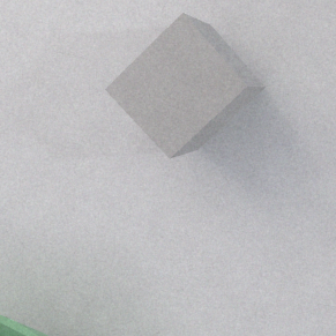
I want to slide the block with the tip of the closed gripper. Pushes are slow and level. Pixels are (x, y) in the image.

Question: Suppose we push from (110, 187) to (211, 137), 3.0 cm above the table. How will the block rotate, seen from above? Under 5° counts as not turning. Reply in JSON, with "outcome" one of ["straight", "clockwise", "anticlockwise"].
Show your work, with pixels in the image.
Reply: In the image, it goes mostly right.
The center of mass is at (191, 88). Projected to the push's height, it's at (183, 88).
The push's line passes below the center of mass.
Pushing right, below the center of mass, turns it counterclockwise.
Answer: {"outcome": "anticlockwise"}
